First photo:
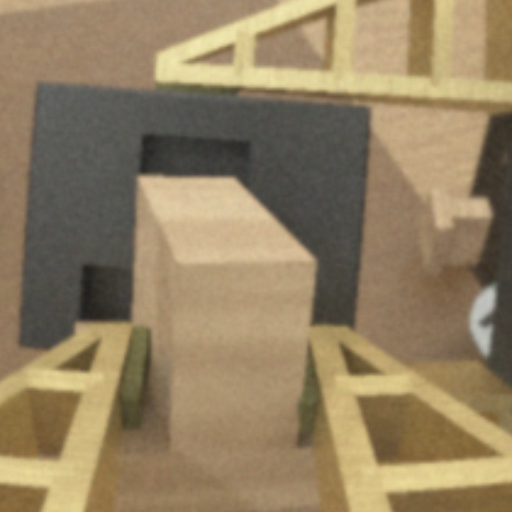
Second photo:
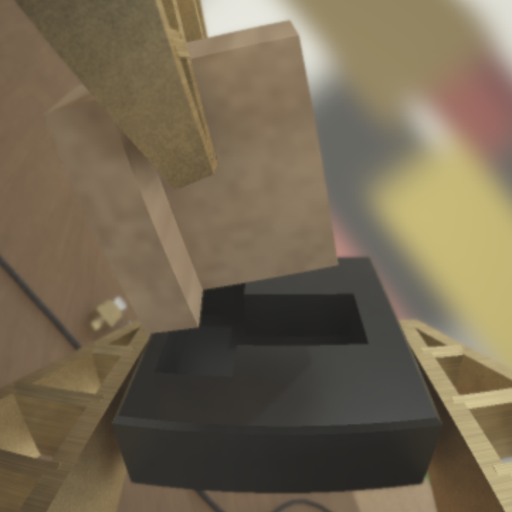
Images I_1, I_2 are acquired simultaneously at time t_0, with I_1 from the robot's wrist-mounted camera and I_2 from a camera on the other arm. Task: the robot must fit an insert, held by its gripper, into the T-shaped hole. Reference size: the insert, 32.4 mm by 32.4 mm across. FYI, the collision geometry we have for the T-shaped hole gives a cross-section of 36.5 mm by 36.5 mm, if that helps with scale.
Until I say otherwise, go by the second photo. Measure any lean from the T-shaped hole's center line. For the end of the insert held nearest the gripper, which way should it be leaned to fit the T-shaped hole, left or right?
right

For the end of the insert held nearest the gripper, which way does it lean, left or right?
left

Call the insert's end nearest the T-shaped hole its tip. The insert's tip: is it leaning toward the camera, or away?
away

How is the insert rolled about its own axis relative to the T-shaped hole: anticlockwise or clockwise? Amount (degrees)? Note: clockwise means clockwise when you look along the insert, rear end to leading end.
anticlockwise, 2°

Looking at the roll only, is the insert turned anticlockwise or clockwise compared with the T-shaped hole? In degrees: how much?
anticlockwise, 2°

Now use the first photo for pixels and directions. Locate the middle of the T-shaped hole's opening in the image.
(188, 243)

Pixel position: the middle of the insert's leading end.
(181, 278)

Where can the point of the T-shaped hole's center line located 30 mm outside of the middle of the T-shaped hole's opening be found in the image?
(174, 266)

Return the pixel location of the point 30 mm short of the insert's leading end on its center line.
(222, 366)

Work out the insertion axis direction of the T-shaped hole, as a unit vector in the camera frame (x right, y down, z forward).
[0.02, 0.09, 1.00]

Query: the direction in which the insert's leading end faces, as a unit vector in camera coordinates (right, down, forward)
[-0.21, -0.12, 0.97]

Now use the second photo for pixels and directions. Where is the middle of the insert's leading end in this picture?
(244, 256)

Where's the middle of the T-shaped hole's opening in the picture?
(267, 317)

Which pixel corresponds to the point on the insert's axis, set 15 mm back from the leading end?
(223, 186)

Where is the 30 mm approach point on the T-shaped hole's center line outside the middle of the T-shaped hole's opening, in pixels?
(266, 167)

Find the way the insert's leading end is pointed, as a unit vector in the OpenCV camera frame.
[0.20, 0.85, 0.50]

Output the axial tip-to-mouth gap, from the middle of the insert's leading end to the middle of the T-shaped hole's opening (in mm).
13.3 mm

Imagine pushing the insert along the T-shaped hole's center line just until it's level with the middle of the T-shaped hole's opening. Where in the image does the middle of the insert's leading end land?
(246, 317)

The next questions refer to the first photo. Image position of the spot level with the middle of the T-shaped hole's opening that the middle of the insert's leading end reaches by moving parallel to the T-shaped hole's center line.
(186, 267)
